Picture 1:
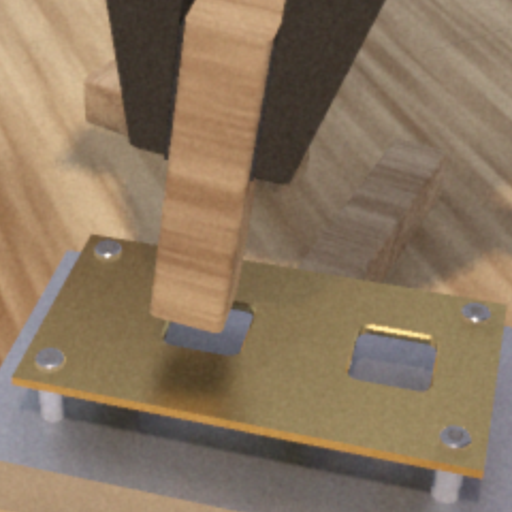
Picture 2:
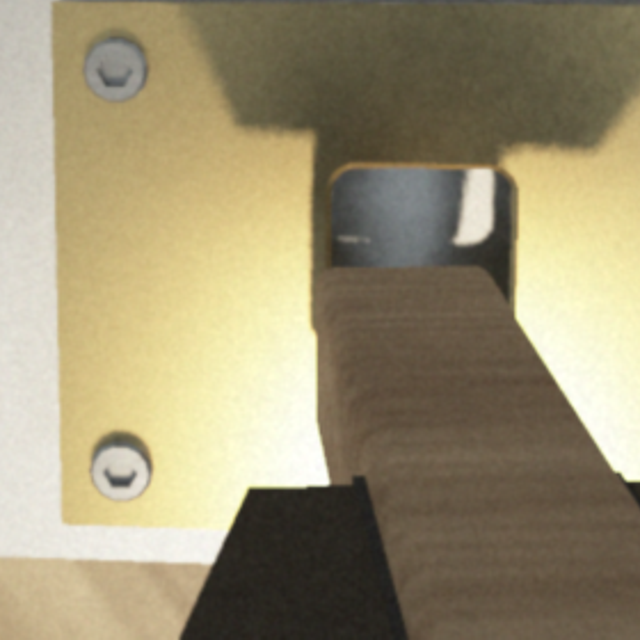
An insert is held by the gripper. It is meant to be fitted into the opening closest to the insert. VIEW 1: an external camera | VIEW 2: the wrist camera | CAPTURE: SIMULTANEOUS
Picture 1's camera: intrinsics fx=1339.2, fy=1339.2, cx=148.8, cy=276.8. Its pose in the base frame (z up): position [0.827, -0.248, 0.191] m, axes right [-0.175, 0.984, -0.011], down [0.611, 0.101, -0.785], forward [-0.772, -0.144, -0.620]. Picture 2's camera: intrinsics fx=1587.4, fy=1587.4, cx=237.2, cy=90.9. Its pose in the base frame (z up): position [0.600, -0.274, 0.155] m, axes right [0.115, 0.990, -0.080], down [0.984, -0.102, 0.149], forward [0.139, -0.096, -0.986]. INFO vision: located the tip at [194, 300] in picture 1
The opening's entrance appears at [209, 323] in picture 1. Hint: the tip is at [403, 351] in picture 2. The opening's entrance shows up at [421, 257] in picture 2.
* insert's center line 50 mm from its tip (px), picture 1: [229, 70]
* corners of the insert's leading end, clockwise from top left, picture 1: [168, 268], [239, 286], [220, 334], [147, 314]
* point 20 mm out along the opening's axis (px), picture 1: [210, 239]
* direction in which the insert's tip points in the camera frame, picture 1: [-0.09, 0.74, 0.67]
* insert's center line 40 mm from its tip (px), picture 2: [504, 608]
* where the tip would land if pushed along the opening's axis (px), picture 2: [400, 317]
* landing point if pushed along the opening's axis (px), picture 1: [193, 338]
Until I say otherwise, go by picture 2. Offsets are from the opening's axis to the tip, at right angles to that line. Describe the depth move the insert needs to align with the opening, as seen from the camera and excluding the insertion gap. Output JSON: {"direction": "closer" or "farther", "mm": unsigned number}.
{"direction": "closer", "mm": 4.9}
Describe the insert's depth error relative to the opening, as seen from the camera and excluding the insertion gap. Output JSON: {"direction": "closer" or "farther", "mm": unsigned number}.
{"direction": "farther", "mm": 4.9}
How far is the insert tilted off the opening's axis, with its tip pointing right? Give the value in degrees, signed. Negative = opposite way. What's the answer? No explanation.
-6
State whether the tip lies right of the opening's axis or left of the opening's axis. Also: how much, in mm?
left, 2.2 mm
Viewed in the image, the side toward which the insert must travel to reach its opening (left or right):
Right
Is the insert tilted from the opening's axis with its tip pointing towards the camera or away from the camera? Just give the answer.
towards
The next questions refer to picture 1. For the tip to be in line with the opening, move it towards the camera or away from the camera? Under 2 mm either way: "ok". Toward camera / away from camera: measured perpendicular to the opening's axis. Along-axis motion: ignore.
away
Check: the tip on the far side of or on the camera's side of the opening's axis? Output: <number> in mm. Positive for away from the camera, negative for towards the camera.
-4.6
